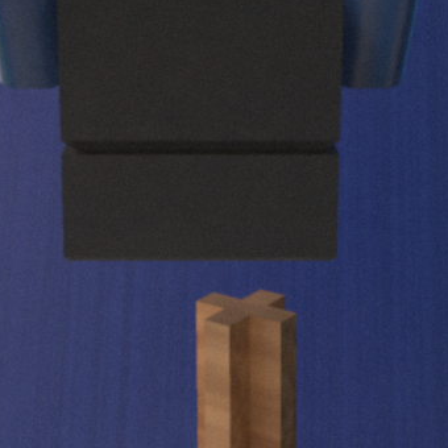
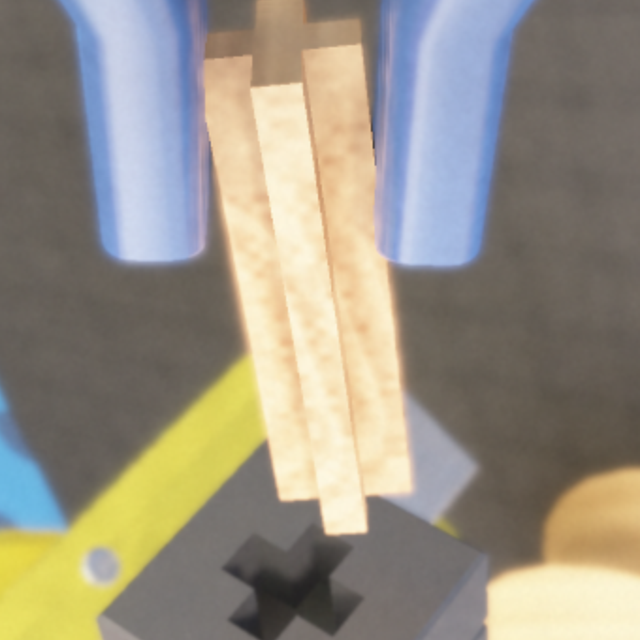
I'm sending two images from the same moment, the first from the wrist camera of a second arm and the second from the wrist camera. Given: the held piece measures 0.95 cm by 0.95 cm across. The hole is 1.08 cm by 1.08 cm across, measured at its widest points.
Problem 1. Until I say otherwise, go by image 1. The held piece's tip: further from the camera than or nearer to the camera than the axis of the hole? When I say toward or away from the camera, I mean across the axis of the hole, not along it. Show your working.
Image 1: tip at (245, 307), hole at (200, 217)
Image 2: tip at (345, 480), hole at (291, 582)
Let g be the gap along the axis, d the offset away from image 1's camera, and s the offset to the right in image 1
s ≈ 4.2 mm
In image 1 it looks 8.3 mm out along the axis: 0.95 g - 0.32 d + 0.01 s = 8.3
In image 2 it looks 5.0 mm across the axis (right is positive): 0.73 d + 0.68 s = 5.0
Solving: g = 9.7 mm, d = 2.9 mm
=> Further

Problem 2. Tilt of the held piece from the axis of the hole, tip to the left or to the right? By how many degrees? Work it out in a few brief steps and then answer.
Tip at (245, 307)
10 mm back along its center line: (246, 407)
If it were straight, that would be at (244, 405)
The difference has a component of 1.2 px to the right
At about 10.48 px/mm, that's 1.2 / 10.48 = 0.1 mm
Its back end leans asin(0.1 / 10) = 1° that way, so its tip points to the left
=> Left, 1 degree

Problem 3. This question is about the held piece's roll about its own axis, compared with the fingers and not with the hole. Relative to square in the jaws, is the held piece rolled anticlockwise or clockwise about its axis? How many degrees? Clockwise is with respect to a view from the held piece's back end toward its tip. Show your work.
Across its tip, its midline runs from (205, 296) to (288, 318)
Square in the fingers, that would run from (205, 296) to (288, 318)
So it's rolled about 0°
=> 0 degrees

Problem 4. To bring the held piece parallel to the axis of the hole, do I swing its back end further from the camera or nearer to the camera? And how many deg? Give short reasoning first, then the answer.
Tip at (245, 307)
10 mm back along its center line: (246, 407)
If it were straight, that would be at (244, 405)
The difference has a component of 2.6 px nearer to the camera
At about 5.33 px/mm, that's 2.6 / 5.33 = 0.5 mm
Its back end leans asin(0.5 / 10) = 3° that way, so its tip points further from the camera
=> Further, 3 degrees

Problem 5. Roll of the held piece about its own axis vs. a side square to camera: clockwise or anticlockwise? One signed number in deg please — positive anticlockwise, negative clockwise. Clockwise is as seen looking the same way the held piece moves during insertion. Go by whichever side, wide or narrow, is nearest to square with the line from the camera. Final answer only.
+34

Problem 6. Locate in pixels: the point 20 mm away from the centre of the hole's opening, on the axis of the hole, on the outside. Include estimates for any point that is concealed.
(200, 423)

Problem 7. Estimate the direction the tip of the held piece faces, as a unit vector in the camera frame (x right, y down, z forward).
[-0.01, -0.99, -0.14]

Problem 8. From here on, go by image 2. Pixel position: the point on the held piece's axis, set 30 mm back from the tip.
(295, 150)

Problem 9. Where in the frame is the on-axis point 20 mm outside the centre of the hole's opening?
(264, 408)

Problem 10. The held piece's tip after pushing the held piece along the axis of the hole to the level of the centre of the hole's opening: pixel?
(354, 561)

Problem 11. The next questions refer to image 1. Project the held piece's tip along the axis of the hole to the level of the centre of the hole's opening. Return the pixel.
(246, 207)
